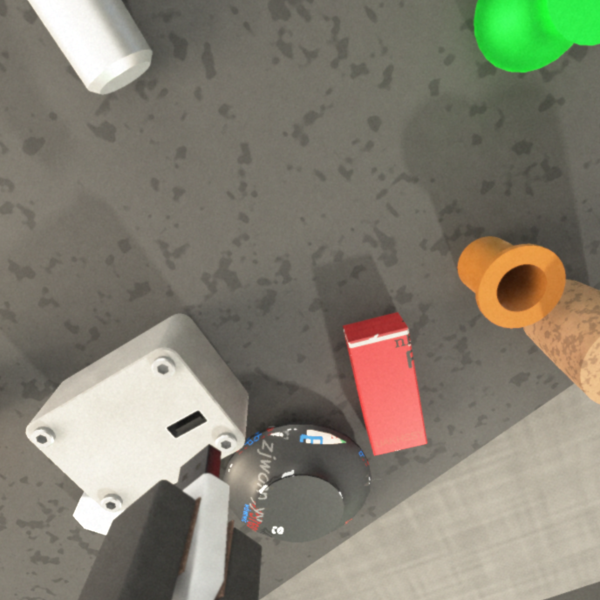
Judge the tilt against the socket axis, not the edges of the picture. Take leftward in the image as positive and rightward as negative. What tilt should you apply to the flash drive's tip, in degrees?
-3°

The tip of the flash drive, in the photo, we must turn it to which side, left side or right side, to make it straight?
right

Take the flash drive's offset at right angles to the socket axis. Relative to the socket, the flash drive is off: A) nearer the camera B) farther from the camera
A

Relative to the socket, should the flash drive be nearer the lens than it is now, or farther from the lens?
Farther

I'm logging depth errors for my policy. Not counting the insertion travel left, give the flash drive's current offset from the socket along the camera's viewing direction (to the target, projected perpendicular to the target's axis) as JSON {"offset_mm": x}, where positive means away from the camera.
{"offset_mm": -6.0}

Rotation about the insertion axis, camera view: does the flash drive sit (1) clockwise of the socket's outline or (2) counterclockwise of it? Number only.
2

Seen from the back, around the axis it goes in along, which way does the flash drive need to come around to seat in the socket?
Clockwise

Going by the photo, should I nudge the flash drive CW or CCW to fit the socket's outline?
Nudge it 13° CW.

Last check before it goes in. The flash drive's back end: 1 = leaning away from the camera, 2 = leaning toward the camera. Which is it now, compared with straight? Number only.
1

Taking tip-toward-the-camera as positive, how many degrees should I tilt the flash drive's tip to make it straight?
-6 degrees

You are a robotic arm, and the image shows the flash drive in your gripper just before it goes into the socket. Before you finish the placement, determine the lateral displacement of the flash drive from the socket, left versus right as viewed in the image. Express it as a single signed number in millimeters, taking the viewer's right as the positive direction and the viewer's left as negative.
+6.2 mm

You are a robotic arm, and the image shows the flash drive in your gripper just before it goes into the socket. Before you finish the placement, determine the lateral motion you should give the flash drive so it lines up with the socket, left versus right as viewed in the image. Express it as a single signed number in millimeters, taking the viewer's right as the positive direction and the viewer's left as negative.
-6.2 mm

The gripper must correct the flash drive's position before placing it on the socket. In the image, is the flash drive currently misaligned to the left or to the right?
To the right
